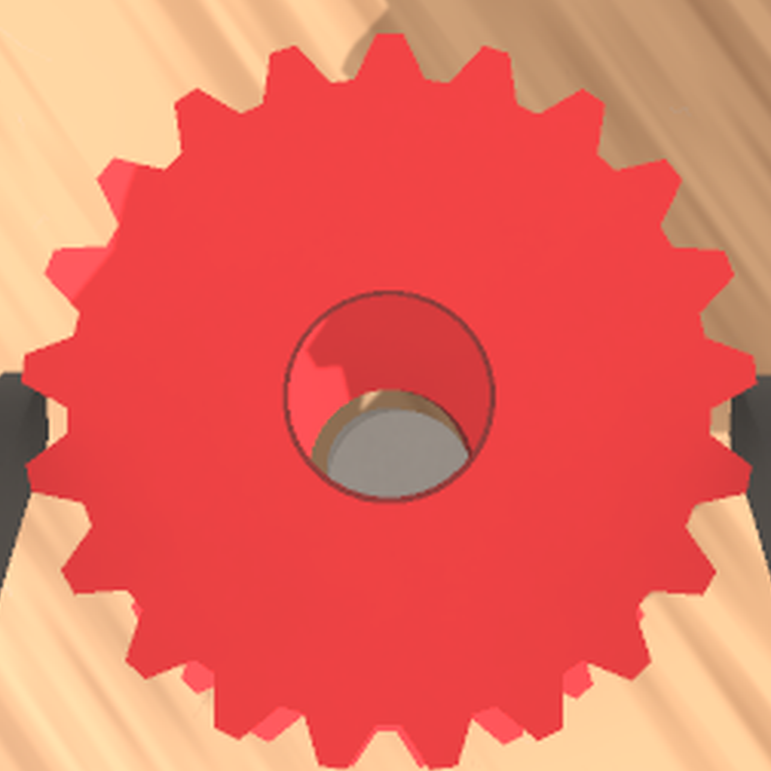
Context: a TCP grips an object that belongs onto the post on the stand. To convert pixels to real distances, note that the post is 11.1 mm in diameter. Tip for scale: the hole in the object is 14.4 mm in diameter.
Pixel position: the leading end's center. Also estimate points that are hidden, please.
x=389, y=395
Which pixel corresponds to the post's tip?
x=401, y=484
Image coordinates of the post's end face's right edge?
x=474, y=483
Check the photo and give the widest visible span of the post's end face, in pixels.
147
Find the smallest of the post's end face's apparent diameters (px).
144
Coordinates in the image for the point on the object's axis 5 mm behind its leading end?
x=389, y=396
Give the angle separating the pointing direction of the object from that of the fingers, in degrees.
26.2
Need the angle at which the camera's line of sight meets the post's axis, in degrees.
3.7
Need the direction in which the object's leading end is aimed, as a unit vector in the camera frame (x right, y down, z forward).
[0.00, 0.09, 1.00]
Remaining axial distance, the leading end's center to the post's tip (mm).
Can't tell exactly when looking along the axis: about 4 to 19 mm. A side view would settle it.
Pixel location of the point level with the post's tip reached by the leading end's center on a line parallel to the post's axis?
x=384, y=395
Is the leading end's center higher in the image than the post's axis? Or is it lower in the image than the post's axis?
higher
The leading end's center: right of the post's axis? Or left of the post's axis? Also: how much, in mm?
1.3 mm left
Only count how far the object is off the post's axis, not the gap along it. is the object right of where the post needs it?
no
